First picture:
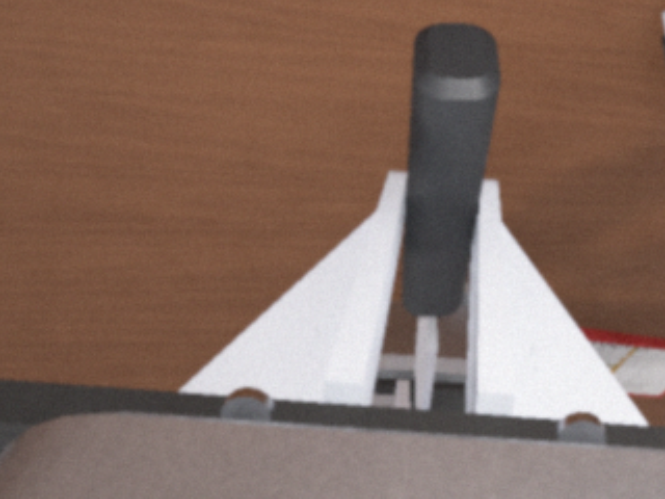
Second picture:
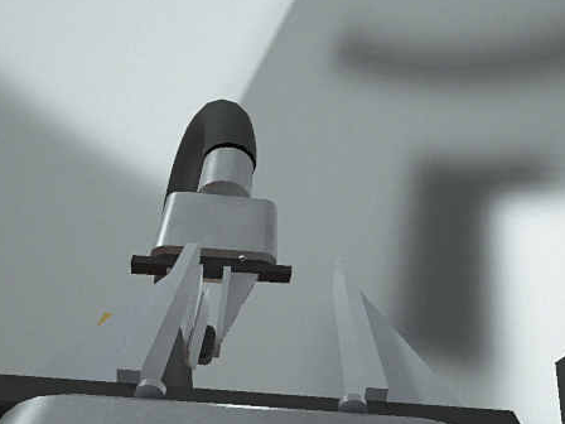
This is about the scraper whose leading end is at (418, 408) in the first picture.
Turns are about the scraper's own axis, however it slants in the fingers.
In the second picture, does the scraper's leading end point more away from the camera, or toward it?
Toward
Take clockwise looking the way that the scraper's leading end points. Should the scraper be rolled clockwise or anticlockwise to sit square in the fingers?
Clockwise
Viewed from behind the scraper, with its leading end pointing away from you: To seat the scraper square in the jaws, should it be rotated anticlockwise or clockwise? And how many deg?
Clockwise, 7°
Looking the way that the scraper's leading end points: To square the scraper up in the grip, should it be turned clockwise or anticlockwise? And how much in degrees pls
Clockwise, 7°
